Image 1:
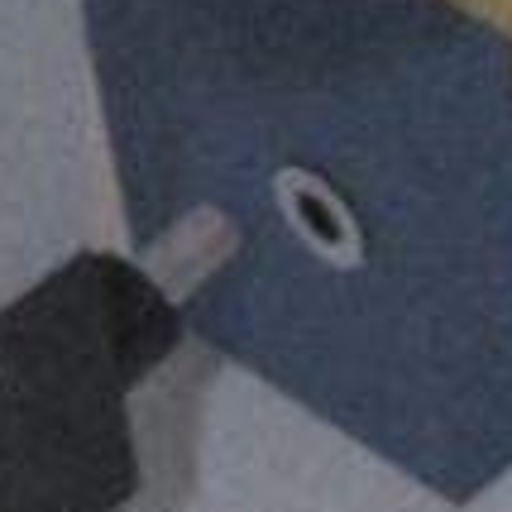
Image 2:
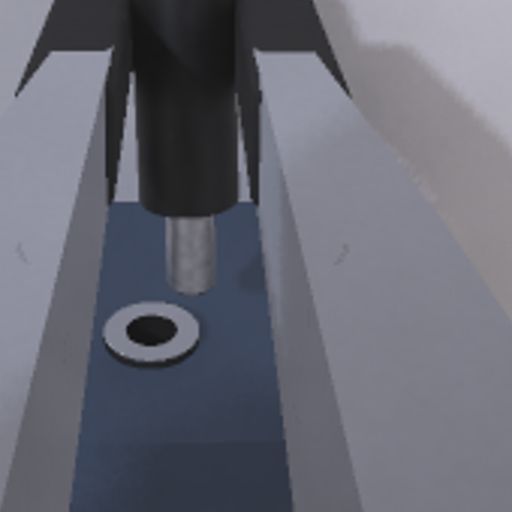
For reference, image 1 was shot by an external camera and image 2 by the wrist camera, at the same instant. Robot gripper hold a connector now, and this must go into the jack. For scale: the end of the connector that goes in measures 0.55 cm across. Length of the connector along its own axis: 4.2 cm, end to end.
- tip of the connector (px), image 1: (223, 220)
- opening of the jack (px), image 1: (318, 217)
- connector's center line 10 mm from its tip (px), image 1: (146, 291)
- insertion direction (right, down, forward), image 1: [0.64, -0.55, 0.53]
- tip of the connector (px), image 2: (192, 288)
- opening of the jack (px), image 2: (151, 330)
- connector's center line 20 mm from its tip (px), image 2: (186, 120)
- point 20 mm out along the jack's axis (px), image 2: (150, 175)
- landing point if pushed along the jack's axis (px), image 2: (191, 341)
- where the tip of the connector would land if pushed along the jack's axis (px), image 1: (279, 177)
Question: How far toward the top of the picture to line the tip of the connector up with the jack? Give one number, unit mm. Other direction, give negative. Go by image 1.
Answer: -5.0
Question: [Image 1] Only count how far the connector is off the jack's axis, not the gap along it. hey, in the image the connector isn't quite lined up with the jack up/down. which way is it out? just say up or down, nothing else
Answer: up
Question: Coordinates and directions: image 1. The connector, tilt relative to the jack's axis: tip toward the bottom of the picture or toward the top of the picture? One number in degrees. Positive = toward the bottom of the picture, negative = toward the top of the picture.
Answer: -5
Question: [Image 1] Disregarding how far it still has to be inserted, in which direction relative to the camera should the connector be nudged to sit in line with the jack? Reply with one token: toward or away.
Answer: toward
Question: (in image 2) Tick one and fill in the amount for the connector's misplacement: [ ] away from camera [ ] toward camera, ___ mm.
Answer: Toward camera, 2.1 mm
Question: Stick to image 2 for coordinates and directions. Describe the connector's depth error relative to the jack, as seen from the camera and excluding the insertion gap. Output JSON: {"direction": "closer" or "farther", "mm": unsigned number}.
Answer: {"direction": "closer", "mm": 2.1}
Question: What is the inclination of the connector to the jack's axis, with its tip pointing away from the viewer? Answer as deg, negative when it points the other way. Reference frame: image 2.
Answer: -5
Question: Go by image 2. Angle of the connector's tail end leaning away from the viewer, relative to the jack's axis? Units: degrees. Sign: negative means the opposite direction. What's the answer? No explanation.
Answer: 5
